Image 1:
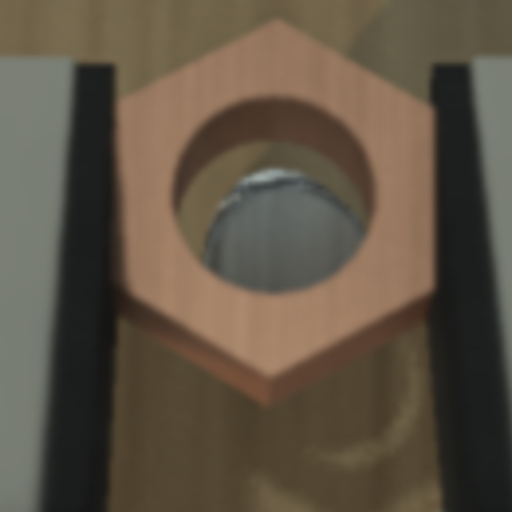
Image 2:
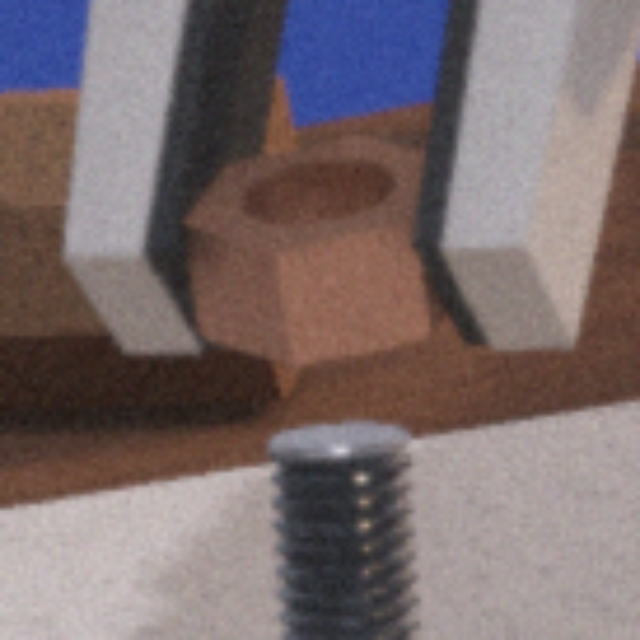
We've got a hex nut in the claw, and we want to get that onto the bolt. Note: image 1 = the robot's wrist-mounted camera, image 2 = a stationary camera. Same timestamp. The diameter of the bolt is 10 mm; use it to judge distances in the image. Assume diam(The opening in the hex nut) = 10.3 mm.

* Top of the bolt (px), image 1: (289, 271)
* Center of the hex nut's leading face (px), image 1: (272, 234)
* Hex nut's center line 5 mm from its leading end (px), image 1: (273, 211)
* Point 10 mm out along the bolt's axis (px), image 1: (292, 283)
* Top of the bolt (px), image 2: (338, 435)
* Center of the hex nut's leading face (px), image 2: (335, 308)
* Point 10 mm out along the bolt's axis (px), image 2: (331, 289)
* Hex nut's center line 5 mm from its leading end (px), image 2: (325, 240)
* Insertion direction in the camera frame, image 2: [0.08, 0.97, 0.22]
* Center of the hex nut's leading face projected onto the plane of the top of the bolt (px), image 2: (343, 442)
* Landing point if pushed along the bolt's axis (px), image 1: (269, 226)
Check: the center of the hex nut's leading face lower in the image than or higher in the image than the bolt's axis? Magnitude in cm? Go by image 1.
0.25 cm higher
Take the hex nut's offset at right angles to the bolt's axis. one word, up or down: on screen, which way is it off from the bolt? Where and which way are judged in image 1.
up
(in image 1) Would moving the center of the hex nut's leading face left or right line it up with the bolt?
Right
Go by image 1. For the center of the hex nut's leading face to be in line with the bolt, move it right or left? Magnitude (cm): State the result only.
0.11 cm right
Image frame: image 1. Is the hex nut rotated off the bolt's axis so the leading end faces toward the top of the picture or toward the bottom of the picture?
Down
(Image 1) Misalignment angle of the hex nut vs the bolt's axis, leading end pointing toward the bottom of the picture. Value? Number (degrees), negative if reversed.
17
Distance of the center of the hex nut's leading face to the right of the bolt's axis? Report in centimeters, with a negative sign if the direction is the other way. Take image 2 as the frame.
0.03
